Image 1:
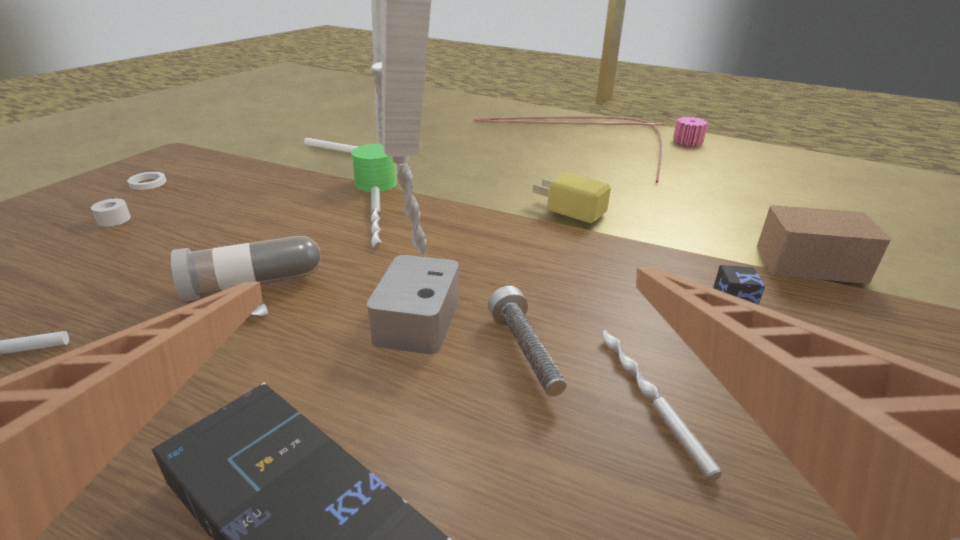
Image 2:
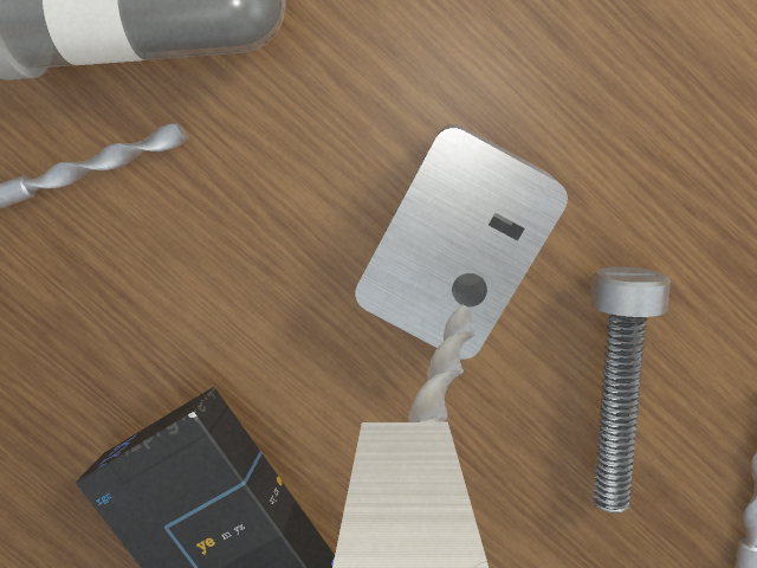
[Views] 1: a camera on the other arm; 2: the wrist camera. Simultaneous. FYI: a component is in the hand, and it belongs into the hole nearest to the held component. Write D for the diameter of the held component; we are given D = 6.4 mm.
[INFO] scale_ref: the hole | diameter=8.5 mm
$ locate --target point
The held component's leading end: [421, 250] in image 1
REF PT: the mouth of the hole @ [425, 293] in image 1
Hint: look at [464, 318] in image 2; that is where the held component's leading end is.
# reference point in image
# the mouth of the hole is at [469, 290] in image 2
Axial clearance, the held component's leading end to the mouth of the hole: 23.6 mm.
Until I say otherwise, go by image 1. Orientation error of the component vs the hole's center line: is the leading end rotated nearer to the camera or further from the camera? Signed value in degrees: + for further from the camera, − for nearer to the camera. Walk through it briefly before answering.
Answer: If it were straight, the component would be seen about 60° from end-on
It's seen about 51° from end-on
Its back end leans 60 - 51 = 9° nearer to the camera, so its leading end points further from the camera
Answer: 9
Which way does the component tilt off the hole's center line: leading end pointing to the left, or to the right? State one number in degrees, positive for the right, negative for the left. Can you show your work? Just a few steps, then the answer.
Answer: Leading end at [421, 250]
50 mm back along its center line: [399, 153]
If it were straight, that would be at [416, 143]
The difference has a component of 16.8 px to the left
At about 2.53 px/mm, that's 16.8 / 2.53 = 6.6 mm
Its back end leans asin(6.6 / 50) = 8° that way, so its leading end points to the right
Answer: 8
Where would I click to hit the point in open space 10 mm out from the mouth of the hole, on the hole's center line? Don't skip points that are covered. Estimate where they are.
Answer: [425, 275]
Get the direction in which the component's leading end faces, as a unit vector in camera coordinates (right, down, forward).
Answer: [0.10, 0.73, 0.67]
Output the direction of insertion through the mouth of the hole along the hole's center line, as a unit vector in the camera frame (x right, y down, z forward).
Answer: [-0.02, 0.85, 0.53]
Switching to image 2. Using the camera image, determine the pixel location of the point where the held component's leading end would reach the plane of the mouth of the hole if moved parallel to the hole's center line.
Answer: [464, 290]
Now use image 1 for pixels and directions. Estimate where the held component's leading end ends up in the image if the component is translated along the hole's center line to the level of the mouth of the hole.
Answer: [423, 293]
